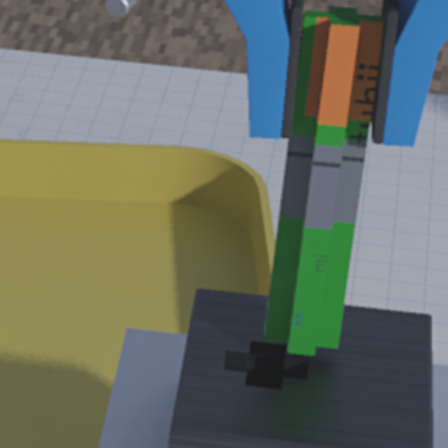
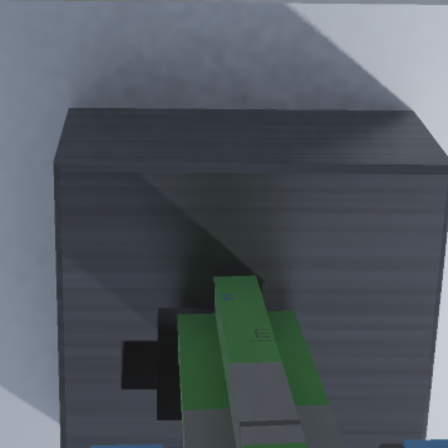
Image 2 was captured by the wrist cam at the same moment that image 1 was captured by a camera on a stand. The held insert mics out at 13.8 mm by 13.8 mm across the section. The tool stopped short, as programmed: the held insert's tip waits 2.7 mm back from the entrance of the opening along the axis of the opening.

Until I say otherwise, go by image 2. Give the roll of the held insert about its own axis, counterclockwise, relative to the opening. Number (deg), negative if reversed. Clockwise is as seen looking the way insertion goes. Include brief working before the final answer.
Across its tip, its midline runs from (177, 334) to (294, 330)
Matched to the opening, that would run from (177, 332) to (294, 332)
So it's rolled about 2° counterclockwise
Answer: 2
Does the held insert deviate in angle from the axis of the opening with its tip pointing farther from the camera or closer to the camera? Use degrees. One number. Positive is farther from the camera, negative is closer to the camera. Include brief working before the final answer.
If it were straight, the held insert would be seen about 30° from end-on
It's seen about 22° from end-on
Its rear end leans 30 - 22 = 8° closer to the camera, so its tip points farther from the camera
Answer: 8
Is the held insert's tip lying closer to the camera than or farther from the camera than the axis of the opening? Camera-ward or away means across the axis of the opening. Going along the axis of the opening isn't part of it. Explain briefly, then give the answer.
Image 2: tip at (236, 332), opening at (185, 365)
Image 1: tip at (300, 339), opening at (266, 364)
Let g be the gap along the axis, d the offset away from image 2's camera, and s the offset to the right in image 2
s ≈ 6.5 mm
In image 2 it looks -3.6 mm out along the axis: 0.53 g + 0.85 d - 0.04 s = -3.6
In image 1 it looks 5.6 mm out along the axis: 0.84 g - 0.54 d + 0.05 s = 5.6
Solving: g = 2.7 mm, d = -5.6 mm
Answer: Closer
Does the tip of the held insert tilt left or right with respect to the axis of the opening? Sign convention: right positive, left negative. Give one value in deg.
-1
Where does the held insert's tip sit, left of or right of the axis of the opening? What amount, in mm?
6.5 mm right
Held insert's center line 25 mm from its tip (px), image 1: (317, 217)
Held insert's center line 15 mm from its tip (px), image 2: (247, 385)
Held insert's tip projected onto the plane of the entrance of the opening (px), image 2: (234, 321)
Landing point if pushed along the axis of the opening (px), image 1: (299, 351)
